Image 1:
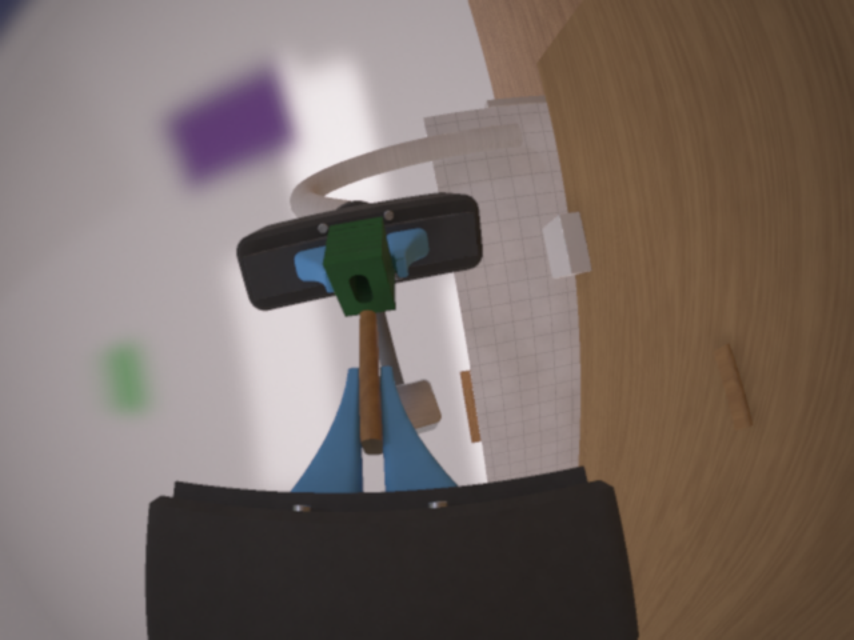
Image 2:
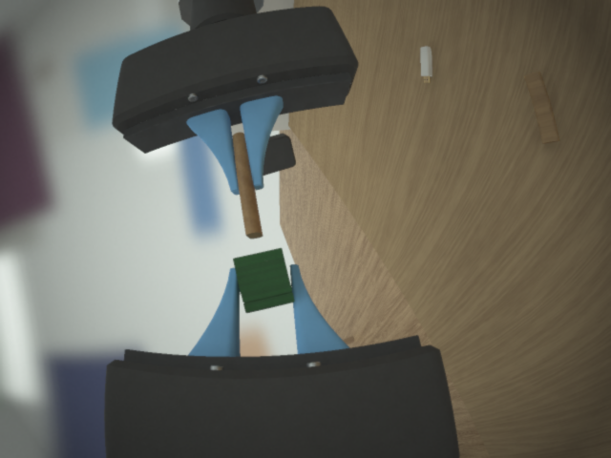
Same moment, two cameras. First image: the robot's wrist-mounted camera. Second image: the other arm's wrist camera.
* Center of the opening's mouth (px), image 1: [361, 289]
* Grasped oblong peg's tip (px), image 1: [368, 323]
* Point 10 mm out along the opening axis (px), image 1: [360, 309]
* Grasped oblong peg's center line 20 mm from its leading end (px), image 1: [369, 367]
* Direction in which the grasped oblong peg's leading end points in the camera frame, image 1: [-0.12, -0.75, 0.65]
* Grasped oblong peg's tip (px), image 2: [254, 235]
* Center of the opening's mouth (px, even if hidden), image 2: [257, 255]
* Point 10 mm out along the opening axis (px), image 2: [253, 235]
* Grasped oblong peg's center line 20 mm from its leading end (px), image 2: [247, 193]
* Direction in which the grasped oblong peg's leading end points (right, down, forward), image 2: [0.21, 0.96, -0.18]
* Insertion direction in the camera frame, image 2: [0.24, 0.96, -0.13]
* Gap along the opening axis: 8 mm
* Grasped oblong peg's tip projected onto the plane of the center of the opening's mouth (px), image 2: [258, 253]
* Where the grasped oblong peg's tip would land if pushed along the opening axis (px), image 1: [369, 307]
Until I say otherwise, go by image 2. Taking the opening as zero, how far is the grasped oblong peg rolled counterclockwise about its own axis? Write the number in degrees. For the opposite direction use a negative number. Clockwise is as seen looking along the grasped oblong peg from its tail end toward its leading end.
-8
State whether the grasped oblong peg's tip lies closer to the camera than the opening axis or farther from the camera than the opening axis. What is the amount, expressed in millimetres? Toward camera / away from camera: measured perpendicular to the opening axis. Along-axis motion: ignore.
11 mm closer
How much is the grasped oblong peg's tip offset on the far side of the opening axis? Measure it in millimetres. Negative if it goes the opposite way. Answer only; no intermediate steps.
-11
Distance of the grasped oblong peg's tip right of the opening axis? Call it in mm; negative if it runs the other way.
1
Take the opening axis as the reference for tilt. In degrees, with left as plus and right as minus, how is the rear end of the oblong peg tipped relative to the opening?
-2°
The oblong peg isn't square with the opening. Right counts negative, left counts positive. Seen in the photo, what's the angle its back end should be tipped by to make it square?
2°
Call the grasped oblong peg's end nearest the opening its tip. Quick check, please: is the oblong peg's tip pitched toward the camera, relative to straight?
Yes
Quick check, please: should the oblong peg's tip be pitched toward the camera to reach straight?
No
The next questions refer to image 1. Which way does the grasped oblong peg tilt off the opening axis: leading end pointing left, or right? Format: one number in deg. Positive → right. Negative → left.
-2
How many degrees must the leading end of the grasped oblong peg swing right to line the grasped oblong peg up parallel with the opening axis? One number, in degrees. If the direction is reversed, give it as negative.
2
